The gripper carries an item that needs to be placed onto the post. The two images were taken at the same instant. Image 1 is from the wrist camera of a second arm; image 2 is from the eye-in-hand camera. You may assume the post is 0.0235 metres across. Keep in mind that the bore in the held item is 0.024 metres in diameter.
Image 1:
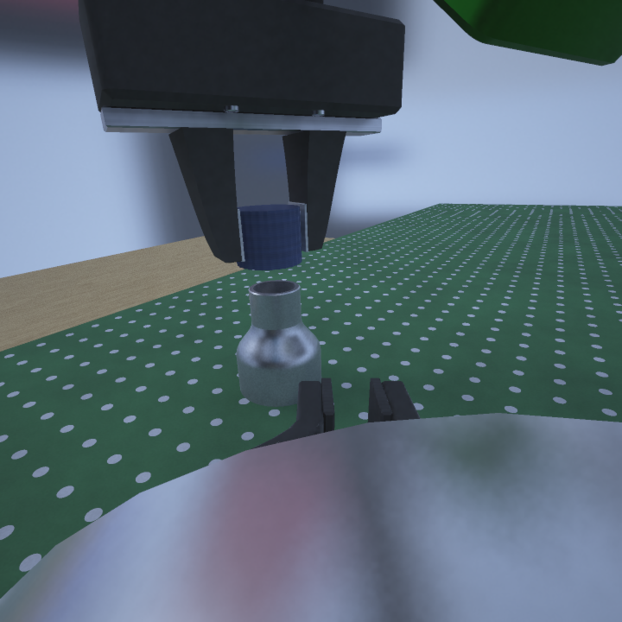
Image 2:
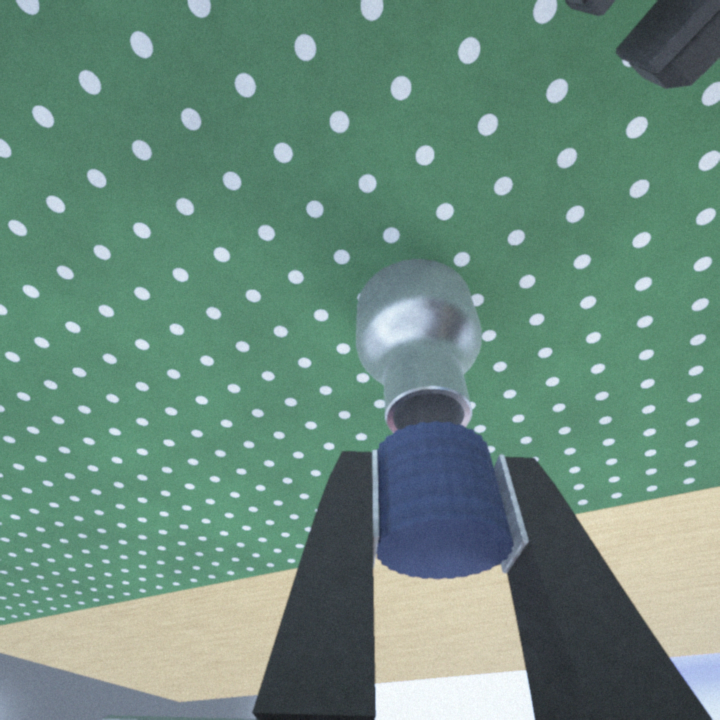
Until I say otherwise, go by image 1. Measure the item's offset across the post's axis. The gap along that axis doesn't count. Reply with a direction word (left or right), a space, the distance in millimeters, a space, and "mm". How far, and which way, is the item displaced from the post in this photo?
left 1.2 mm

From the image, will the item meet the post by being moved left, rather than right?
No

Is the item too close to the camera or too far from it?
Too far

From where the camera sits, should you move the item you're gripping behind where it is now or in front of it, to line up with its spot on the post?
In front

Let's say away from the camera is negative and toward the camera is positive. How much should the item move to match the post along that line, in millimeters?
+3.0 mm
